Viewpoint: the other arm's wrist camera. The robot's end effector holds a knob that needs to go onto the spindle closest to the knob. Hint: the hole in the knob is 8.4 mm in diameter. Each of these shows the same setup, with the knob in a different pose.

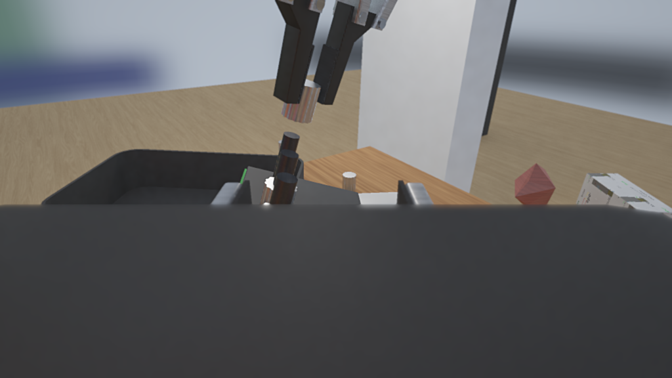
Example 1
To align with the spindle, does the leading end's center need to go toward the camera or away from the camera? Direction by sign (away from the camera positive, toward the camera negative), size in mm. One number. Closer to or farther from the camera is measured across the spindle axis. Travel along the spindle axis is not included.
0.0
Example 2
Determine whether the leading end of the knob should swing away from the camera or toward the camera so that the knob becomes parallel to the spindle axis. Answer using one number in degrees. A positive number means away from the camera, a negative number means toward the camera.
0
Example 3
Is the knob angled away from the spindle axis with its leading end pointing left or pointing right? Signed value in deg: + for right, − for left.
0
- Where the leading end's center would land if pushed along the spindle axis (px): (291, 135)
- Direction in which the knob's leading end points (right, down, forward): [-0.29, 0.86, 0.43]

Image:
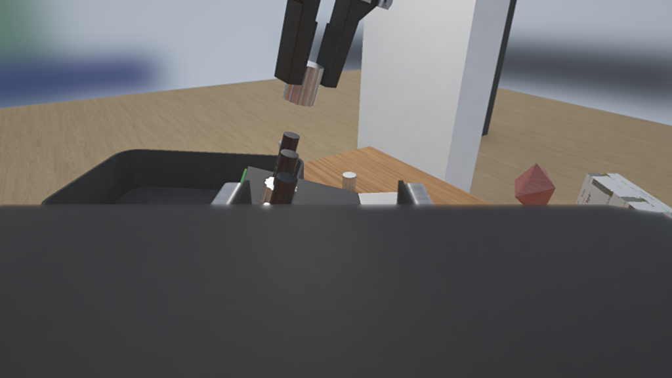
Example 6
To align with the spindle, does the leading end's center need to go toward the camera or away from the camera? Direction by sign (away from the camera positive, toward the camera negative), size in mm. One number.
4.6
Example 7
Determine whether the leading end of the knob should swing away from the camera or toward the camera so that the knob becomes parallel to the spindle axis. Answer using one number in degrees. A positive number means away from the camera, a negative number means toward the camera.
0
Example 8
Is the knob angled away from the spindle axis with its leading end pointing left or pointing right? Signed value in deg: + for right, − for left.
0
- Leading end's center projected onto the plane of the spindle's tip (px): (288, 137)
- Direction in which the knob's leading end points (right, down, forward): [-0.29, 0.86, 0.43]

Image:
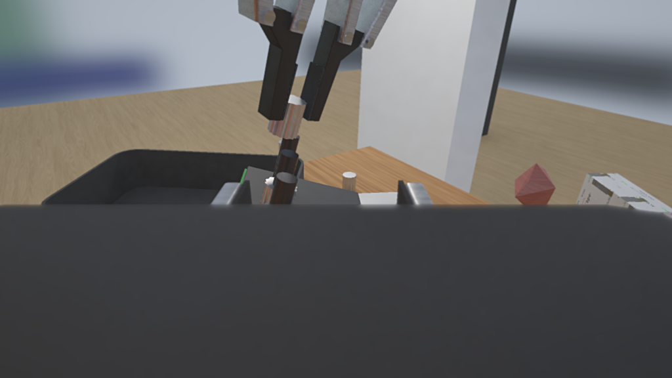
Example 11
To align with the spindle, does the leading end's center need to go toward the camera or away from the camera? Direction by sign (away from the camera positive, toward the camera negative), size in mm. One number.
1.0
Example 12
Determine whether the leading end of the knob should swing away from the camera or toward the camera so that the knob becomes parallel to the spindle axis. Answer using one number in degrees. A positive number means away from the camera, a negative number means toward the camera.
-1
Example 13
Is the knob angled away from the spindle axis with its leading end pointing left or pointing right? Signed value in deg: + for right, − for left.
-1
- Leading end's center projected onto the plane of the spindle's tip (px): (282, 133)
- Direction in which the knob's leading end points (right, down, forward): [-0.31, 0.84, 0.44]

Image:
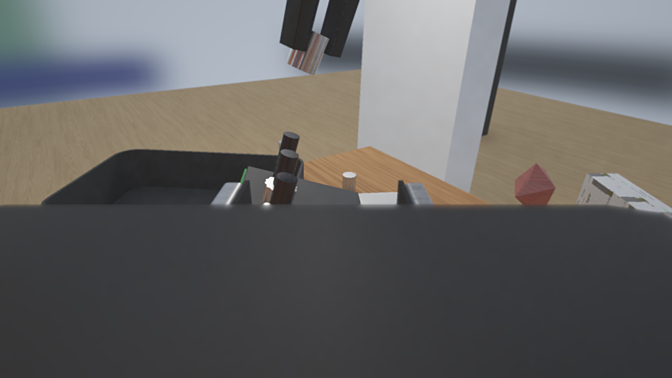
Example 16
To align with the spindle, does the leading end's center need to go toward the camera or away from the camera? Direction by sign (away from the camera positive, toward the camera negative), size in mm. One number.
-4.1
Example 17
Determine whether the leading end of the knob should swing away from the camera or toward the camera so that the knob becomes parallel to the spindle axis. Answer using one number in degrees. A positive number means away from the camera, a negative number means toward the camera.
5
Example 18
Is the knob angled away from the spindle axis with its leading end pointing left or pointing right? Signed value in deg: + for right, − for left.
-7
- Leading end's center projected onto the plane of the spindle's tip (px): (284, 130)
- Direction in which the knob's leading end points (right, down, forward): [-0.41, 0.86, 0.32]

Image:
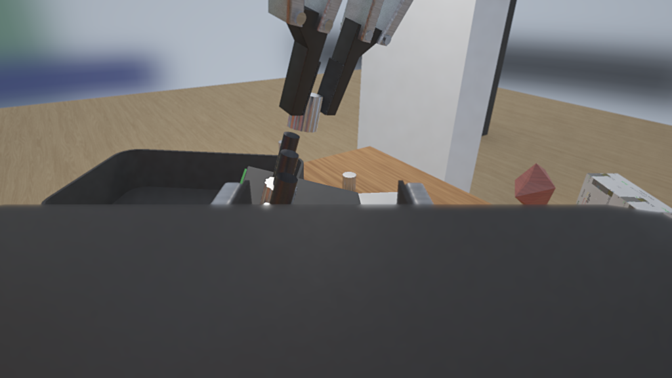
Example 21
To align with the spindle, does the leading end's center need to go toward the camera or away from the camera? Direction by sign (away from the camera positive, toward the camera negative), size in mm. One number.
-4.0
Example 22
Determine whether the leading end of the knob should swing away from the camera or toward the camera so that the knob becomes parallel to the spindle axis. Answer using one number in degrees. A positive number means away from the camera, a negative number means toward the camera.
6
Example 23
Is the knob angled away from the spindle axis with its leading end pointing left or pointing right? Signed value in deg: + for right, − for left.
5
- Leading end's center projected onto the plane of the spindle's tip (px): (300, 134)
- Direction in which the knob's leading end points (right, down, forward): [-0.21, 0.92, 0.34]

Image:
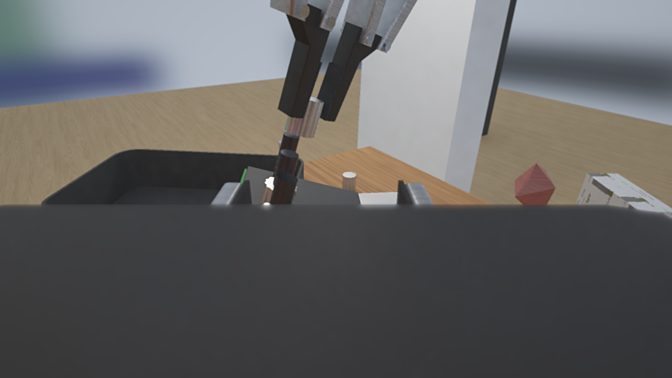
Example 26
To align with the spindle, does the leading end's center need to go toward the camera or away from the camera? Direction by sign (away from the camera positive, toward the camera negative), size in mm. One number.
2.7
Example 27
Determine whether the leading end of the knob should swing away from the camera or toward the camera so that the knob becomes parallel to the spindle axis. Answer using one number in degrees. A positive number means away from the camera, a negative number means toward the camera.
6
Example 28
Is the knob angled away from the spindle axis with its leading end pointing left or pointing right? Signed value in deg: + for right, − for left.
0
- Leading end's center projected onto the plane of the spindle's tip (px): (297, 138)
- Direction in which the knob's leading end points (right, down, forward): [-0.29, 0.90, 0.32]
